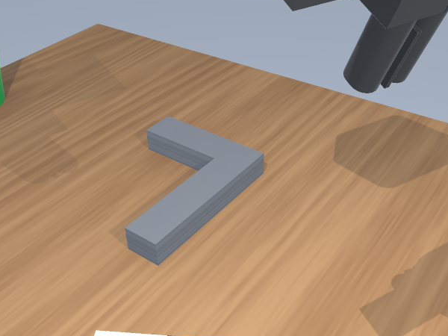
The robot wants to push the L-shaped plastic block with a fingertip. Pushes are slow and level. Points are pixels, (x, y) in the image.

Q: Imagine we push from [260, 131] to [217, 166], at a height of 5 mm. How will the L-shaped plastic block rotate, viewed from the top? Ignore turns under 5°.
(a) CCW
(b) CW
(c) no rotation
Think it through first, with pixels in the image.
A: In the image, it goes mostly left.
The center of mass is at [196, 177]. Projected to the push's height, it's at [196, 182].
The push's line passes through the center of mass.
Pushing left, through the center of mass, slides it with almost no turn.
Answer: c
